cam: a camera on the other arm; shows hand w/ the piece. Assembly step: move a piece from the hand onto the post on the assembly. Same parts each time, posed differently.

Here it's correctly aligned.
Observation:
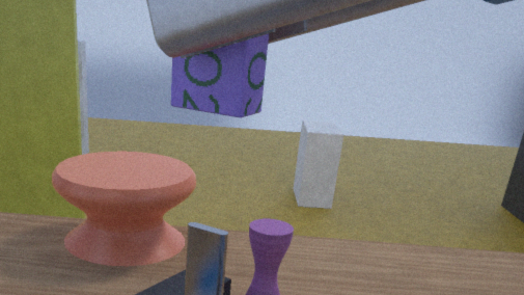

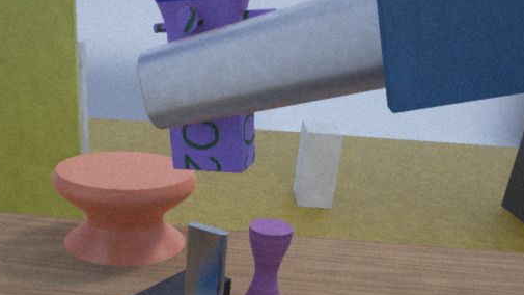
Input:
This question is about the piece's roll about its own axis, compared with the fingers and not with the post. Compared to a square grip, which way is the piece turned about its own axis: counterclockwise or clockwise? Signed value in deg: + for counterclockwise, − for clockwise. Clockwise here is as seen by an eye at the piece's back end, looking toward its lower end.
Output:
8.7
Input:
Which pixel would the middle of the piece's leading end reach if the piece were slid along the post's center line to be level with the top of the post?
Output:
(210, 219)
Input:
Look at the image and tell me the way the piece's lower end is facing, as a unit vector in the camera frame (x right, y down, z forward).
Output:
[0.08, 0.89, 0.45]

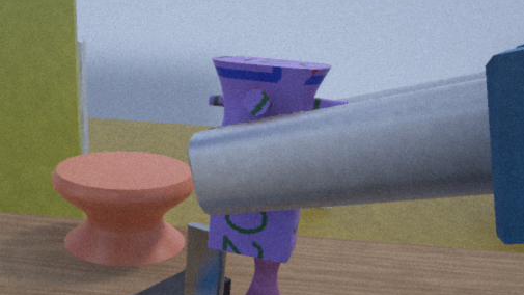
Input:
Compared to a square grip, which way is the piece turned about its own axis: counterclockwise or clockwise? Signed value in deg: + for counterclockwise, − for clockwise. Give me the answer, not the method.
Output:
12.6
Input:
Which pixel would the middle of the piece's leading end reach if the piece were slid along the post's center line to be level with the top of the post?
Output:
(251, 248)
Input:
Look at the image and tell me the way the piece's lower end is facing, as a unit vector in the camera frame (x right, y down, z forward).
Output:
[-0.05, 0.91, 0.42]

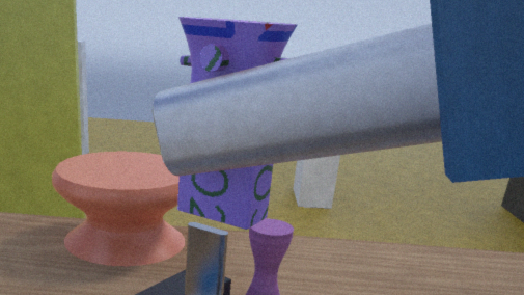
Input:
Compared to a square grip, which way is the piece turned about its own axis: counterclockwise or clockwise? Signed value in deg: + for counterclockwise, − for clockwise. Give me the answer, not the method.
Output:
0.0
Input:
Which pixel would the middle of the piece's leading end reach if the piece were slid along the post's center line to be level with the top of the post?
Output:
(219, 243)
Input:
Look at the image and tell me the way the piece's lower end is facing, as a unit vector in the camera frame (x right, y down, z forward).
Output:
[-0.06, 0.91, 0.42]

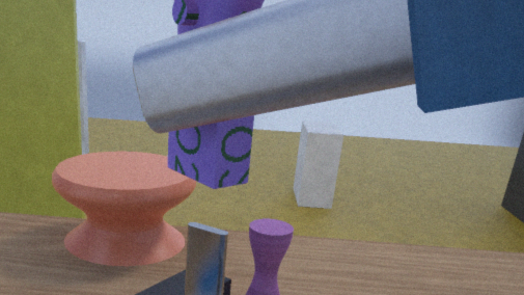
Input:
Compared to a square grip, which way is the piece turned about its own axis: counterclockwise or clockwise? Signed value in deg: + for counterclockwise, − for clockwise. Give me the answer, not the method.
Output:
-21.7
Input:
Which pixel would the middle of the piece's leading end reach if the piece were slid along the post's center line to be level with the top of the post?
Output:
(202, 235)
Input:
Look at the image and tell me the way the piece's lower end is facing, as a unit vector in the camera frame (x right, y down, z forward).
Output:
[-0.05, 0.91, 0.42]

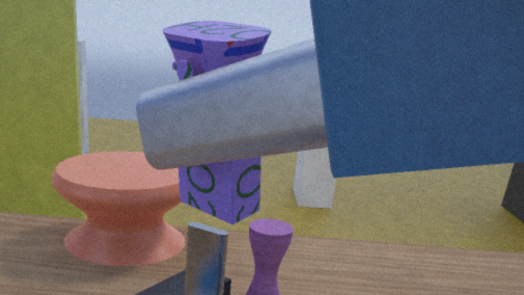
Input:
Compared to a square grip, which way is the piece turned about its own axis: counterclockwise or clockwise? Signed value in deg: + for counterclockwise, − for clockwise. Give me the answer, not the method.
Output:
0.2
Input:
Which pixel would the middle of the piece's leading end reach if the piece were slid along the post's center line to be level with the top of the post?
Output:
(217, 227)
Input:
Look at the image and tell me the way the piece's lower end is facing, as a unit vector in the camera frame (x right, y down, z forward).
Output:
[0.04, 0.84, 0.54]
